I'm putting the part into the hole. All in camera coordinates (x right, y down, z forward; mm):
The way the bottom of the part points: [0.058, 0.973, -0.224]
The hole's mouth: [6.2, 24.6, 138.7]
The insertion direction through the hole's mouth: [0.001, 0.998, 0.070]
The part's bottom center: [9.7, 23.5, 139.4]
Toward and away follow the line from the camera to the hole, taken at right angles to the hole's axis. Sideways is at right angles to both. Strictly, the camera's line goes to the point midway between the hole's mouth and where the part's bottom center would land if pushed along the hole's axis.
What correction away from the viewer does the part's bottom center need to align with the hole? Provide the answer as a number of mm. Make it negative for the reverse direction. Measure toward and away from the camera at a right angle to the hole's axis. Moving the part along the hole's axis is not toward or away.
-0.9
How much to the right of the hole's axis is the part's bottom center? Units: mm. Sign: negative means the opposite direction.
3.5
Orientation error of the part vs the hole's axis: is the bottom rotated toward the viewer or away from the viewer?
Toward
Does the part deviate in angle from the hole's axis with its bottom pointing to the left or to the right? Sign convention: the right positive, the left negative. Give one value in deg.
4
